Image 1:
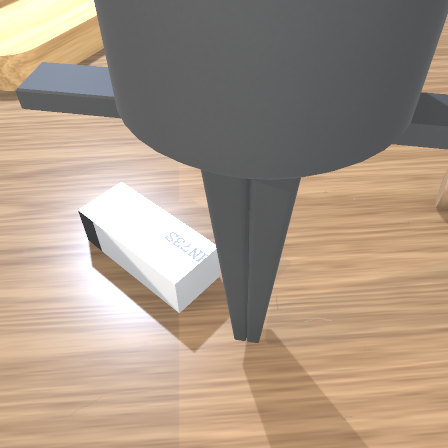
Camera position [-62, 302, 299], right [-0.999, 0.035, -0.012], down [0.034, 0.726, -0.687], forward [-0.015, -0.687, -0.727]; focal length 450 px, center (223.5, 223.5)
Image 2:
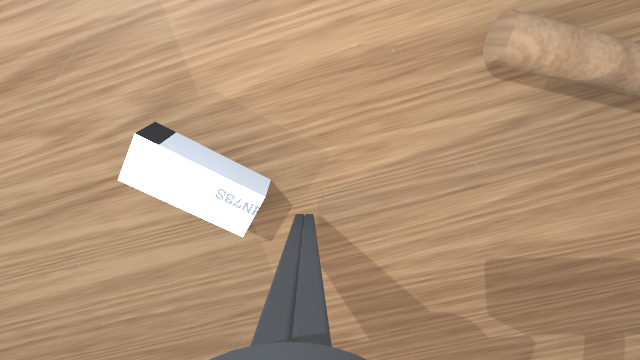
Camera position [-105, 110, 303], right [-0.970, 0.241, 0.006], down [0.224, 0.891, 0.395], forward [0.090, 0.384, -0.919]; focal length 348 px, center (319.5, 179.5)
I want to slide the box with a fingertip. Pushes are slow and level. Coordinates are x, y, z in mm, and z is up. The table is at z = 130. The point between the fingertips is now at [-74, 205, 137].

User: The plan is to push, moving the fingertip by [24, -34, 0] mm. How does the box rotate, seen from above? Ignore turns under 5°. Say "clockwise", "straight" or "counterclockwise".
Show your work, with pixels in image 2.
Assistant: The push goes from [305, 227] to [243, 182].
In image 2, it goes mostly left.
The center of mass is at [199, 179].
The push's line passes above the center of mass.
Pushing left, above the center of mass, turns it counterclockwise.
Answer: counterclockwise

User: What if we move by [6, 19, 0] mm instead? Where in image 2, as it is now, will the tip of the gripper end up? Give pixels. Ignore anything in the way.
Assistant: [304, 257]

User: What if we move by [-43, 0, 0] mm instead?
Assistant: [381, 210]
